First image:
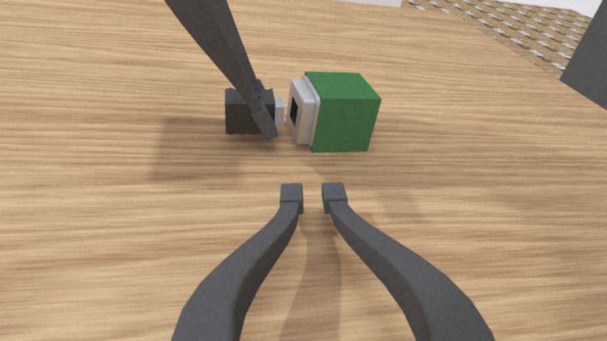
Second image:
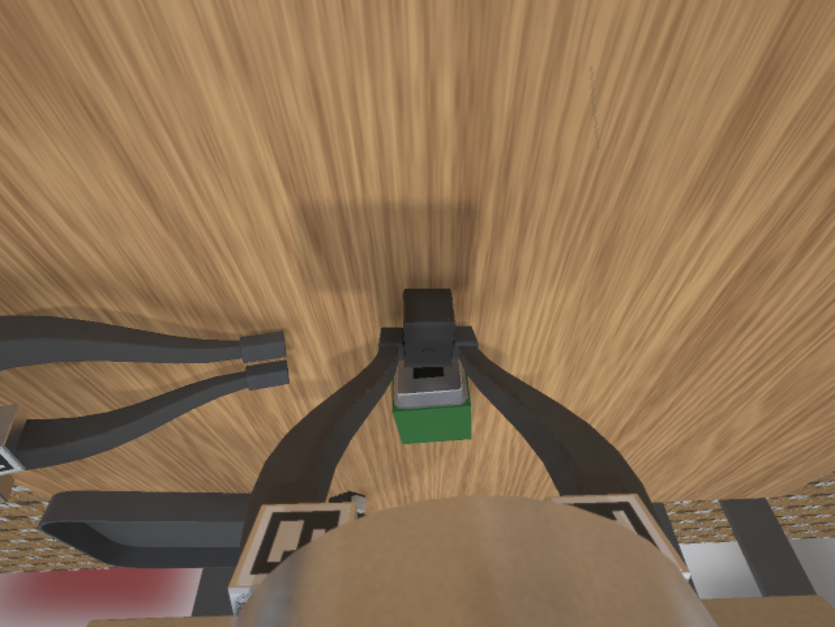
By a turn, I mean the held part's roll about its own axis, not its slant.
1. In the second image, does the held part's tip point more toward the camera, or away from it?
away
